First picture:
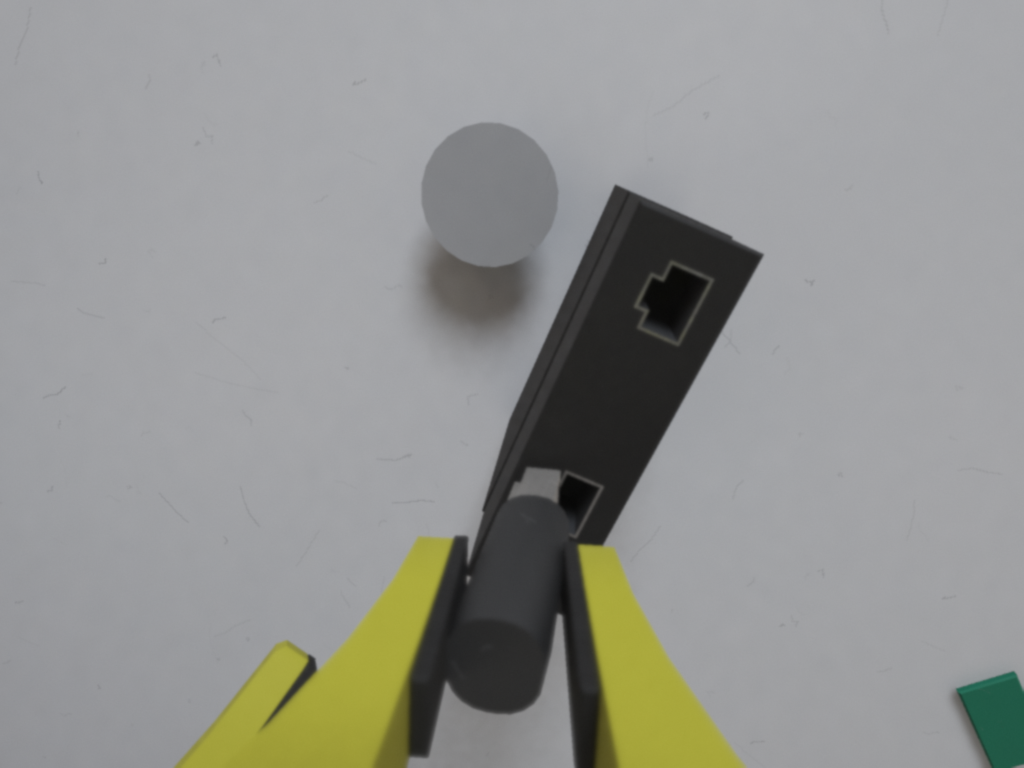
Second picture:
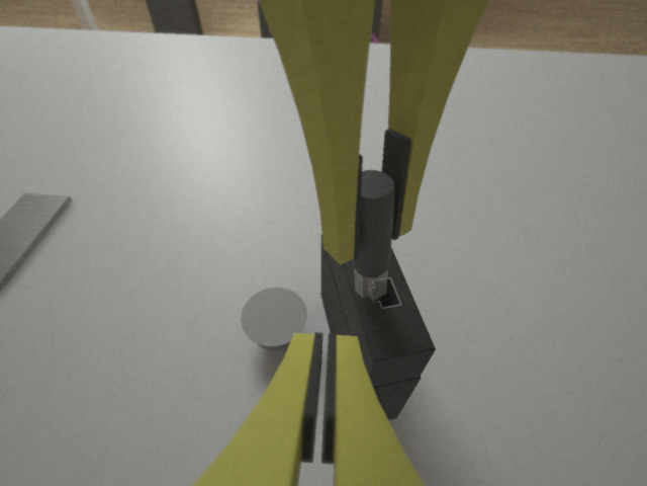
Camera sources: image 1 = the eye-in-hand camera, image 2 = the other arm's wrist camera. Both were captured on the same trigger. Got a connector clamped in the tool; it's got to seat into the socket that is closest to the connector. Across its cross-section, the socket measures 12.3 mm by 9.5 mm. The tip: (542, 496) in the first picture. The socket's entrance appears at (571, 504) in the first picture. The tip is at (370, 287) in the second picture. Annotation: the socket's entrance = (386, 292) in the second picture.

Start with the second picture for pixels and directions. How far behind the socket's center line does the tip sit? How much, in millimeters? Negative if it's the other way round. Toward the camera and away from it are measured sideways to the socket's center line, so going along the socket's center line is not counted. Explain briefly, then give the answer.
The second picture: tip at (370, 287), socket at (386, 292)
The first picture: tip at (542, 496), socket at (571, 504)
Let g be the gap along the axis, d the offset away from the second picture's camera, and s the offset to the right in the second picture
s ≈ -6.5 mm
In the second picture it looks 0.1 mm out along the axis: 0.55 g + 0.83 d + 0.03 s = 0.1
In the first picture it looks -1.4 mm out along the axis: 0.49 g - 0.55 d + 0.67 s = -1.4
Solving: g = 3.7 mm, d = -2.1 mm
So: -2.1
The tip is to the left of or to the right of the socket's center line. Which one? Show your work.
Tip at (370, 287), socket at (386, 292)
Gap along the axis ≈ 3.8 mm
Pushed straight in, it lands at (369, 292)
Its miss has a component of 16.5 px to the left
Scale that way ≈ 2.53 px/mm
Offset = 16.5 / 2.53 = 6.5 mm
So: Left
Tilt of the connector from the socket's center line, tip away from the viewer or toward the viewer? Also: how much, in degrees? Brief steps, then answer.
If it were straight, the connector would be seen about 34° from end-on
It's seen about 36° from end-on
Its tail end leans 36 - 34 = 2° away from the viewer, so its tip points toward the viewer
So: 2 degrees toward
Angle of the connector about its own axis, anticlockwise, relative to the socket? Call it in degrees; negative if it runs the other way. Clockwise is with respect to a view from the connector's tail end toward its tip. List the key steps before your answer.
Across its tip, its midline runs from (361, 293) to (379, 282)
Matched to the socket, that would run from (359, 290) to (381, 285)
So it's rolled about 21° anticlockwise
So: 21
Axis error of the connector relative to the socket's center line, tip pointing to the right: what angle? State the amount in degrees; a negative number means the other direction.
6
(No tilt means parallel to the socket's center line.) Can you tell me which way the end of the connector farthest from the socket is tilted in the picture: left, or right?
Left
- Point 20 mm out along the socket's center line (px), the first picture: (568, 562)
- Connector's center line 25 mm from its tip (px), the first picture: (524, 558)
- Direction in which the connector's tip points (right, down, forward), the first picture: [0.16, -0.22, 0.96]
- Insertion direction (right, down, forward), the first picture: [0.11, -0.32, 0.94]
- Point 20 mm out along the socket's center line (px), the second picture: (394, 262)
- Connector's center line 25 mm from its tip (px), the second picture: (370, 244)
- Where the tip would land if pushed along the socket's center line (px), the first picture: (543, 487)
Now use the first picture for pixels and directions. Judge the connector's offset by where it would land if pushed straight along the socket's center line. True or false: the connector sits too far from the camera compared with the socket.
False
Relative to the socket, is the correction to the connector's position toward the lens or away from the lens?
Away from the lens
